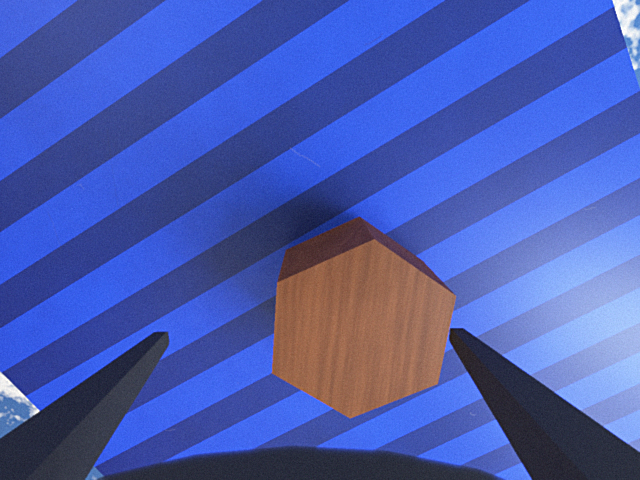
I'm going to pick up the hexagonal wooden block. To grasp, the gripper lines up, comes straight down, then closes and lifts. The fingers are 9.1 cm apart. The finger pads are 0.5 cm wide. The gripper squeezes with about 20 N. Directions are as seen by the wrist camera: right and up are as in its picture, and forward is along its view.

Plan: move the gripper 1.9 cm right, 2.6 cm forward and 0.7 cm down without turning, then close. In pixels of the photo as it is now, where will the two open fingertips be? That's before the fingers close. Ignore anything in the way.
(244, 336) and (471, 333)

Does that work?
Yes.

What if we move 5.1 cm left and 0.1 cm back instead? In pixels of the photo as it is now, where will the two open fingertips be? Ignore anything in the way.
(8, 338) and (293, 334)
